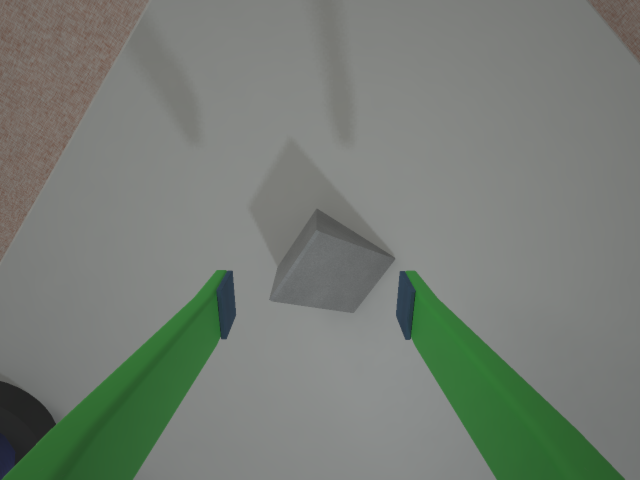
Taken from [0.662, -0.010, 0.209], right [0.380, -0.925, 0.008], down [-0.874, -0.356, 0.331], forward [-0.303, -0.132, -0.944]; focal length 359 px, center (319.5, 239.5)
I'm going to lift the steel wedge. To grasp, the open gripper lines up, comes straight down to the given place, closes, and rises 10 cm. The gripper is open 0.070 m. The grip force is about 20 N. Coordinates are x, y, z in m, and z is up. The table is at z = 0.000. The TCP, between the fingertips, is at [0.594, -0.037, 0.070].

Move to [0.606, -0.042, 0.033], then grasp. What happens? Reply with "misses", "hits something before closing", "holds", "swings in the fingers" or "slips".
slips

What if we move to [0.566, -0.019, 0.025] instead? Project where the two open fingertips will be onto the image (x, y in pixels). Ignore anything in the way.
[205, 287] and [329, 287]

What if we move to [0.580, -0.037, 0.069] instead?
[225, 319] and [382, 319]

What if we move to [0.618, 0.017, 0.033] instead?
[160, 179] and [304, 180]
